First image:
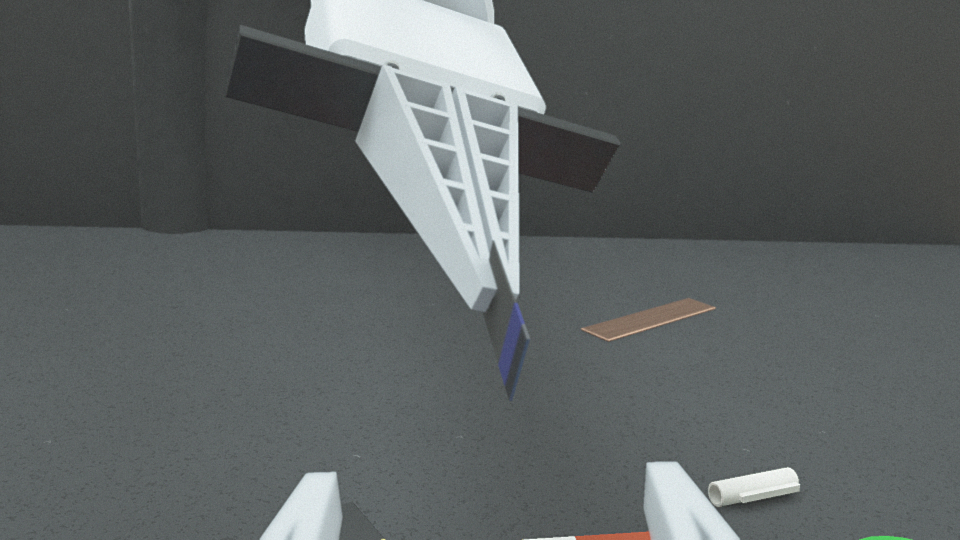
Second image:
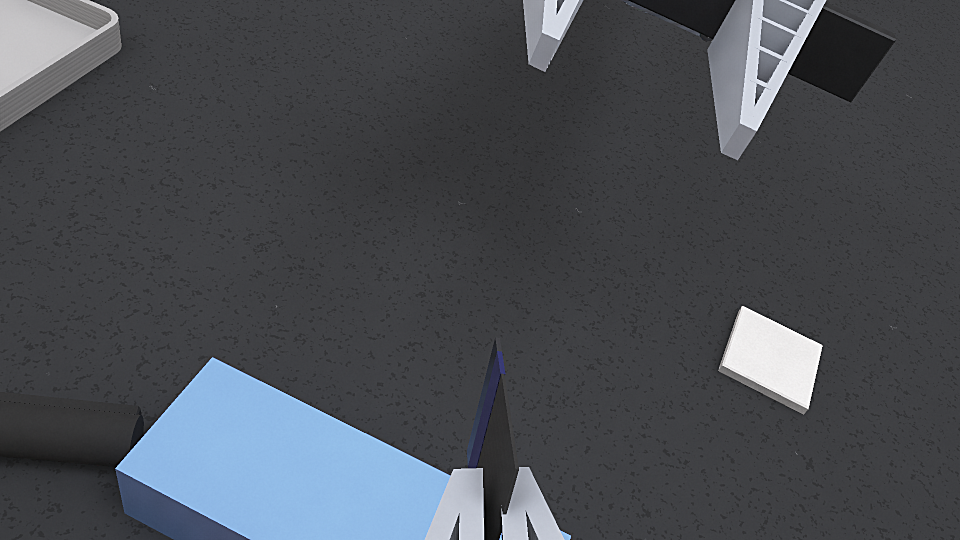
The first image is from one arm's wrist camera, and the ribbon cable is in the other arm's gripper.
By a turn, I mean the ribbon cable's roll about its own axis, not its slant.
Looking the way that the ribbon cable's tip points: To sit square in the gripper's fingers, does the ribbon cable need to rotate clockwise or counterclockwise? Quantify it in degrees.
Counterclockwise, 14°
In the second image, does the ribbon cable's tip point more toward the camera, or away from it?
Away
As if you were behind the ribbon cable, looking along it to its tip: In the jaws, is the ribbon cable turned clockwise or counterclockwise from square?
Clockwise
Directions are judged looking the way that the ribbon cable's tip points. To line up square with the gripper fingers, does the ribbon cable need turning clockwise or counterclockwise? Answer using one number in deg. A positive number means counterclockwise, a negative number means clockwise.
14
